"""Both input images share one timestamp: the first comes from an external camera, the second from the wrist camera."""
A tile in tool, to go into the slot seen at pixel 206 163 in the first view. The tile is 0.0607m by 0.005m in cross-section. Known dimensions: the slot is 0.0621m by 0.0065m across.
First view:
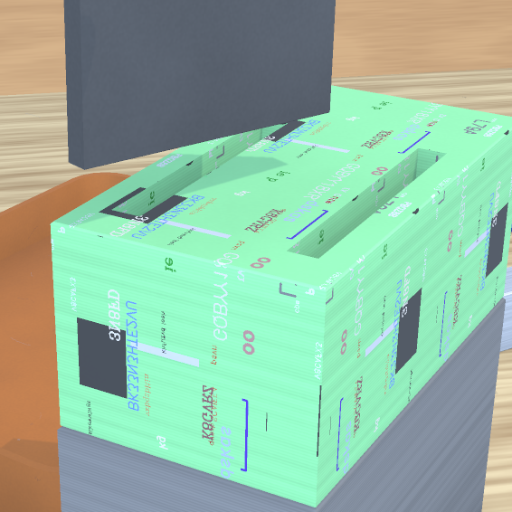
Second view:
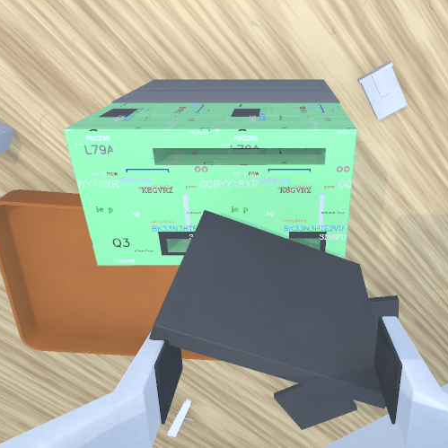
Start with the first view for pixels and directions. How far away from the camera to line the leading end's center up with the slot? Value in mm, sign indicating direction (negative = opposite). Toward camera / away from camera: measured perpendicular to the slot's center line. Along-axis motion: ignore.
17.7
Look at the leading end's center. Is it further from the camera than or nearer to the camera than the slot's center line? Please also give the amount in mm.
nearer, 17.7 mm
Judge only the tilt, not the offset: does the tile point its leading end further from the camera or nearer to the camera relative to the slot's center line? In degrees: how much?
nearer, 2°
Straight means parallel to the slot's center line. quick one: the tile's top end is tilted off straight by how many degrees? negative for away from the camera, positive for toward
-2°
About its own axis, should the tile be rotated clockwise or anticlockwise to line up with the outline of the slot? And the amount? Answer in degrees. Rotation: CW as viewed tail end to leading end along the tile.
anticlockwise, 21°
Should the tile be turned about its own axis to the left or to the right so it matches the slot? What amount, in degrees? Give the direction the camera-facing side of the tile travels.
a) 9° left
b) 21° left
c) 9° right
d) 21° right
d
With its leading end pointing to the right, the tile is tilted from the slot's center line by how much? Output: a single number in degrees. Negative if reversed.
0
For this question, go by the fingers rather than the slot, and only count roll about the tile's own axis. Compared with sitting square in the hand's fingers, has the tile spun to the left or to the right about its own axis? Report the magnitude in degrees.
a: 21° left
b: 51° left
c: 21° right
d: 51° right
a
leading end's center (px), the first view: x=206, y=136
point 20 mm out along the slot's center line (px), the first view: x=206, y=70
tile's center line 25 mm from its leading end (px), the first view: x=208, y=7
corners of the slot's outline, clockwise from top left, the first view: x=111, y=209, x=262, y=118, x=287, y=123, x=139, y=216
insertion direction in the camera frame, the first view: [0.00, 0.89, 0.46]
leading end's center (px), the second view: x=281, y=242
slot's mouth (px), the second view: x=243, y=245
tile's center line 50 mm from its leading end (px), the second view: x=276, y=350
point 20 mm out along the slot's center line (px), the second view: x=239, y=275
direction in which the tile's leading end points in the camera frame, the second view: [0.04, -0.46, 0.89]
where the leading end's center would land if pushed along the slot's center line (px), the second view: x=281, y=226
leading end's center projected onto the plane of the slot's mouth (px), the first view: x=206, y=195
